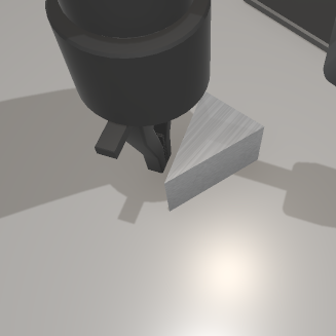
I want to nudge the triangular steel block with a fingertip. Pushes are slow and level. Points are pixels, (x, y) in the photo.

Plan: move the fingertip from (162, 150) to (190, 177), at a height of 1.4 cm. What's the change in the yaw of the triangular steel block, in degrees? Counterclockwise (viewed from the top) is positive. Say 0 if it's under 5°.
23
